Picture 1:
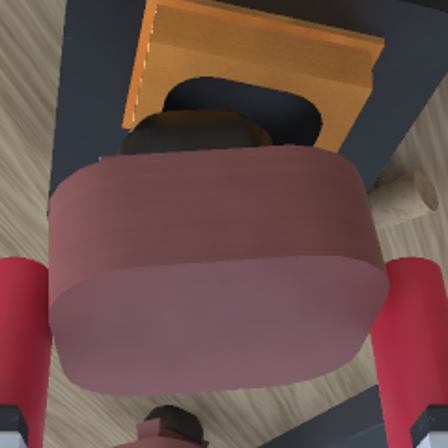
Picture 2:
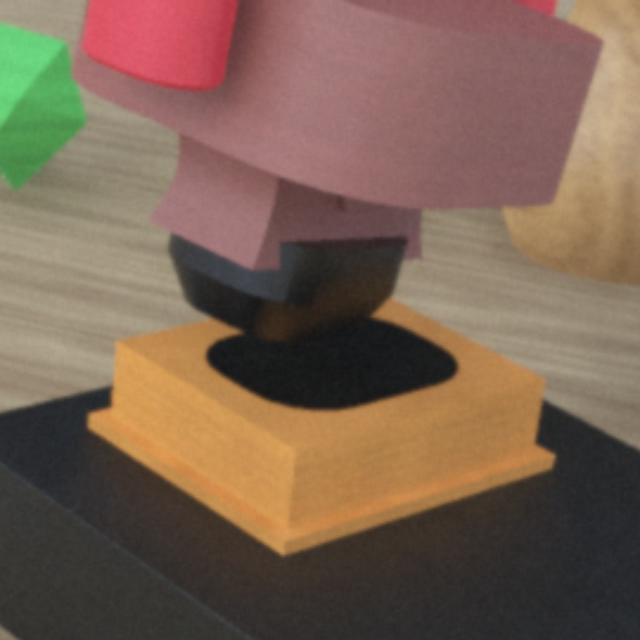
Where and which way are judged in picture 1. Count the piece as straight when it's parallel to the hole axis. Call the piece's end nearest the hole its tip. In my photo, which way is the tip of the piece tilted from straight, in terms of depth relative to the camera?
Toward the camera

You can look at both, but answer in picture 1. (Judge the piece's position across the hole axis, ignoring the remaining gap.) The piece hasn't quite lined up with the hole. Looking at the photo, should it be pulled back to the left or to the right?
It should be pulled back to the right.

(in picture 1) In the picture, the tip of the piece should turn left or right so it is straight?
right

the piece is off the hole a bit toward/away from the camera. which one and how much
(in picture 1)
toward, 3.5 mm

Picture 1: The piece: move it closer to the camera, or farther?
Farther

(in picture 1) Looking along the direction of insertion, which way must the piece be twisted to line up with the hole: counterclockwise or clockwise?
clockwise

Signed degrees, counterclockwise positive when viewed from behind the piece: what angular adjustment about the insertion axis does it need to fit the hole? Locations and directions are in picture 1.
-10.0

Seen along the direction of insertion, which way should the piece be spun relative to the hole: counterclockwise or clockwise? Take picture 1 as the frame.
It should be spun clockwise.
